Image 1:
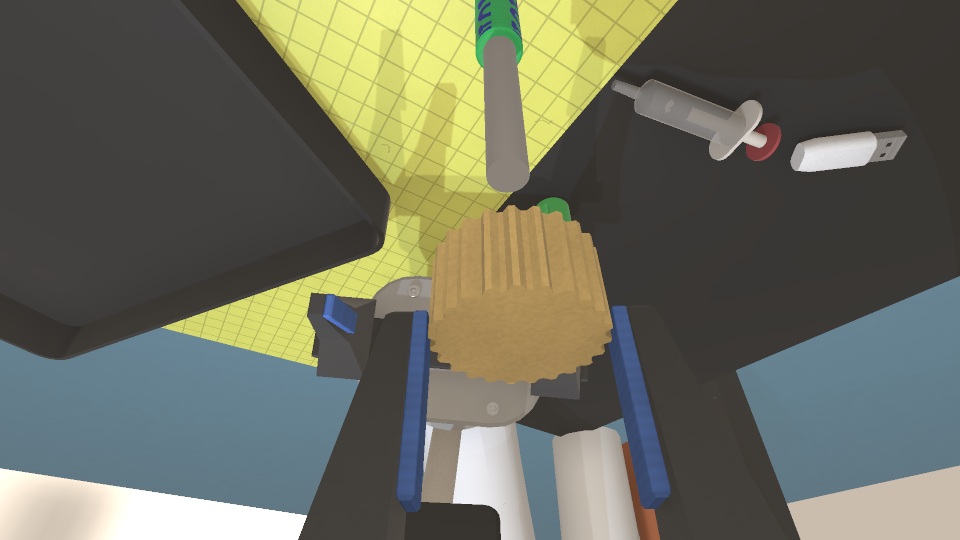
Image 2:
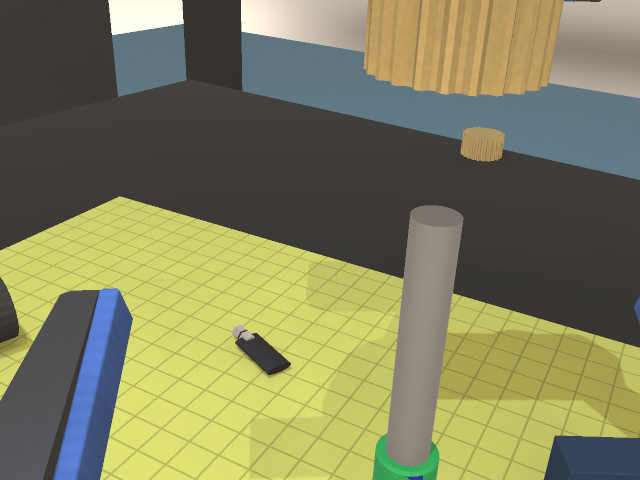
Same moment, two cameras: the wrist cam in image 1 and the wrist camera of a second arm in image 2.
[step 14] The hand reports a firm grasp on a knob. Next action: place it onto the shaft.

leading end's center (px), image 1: (514, 265)
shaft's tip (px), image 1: (507, 175)
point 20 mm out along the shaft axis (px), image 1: (513, 251)
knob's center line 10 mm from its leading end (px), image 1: (517, 315)
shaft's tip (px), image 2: (436, 215)
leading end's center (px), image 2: (454, 72)
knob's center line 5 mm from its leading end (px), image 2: (458, 37)
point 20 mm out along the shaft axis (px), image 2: (451, 94)
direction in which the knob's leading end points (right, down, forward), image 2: [-0.04, 0.89, 0.45]
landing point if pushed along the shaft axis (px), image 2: (436, 215)
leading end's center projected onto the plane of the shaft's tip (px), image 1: (507, 175)
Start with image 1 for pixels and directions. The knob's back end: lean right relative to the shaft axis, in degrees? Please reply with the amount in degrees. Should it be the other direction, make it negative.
0
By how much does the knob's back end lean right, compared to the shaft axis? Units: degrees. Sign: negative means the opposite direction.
0
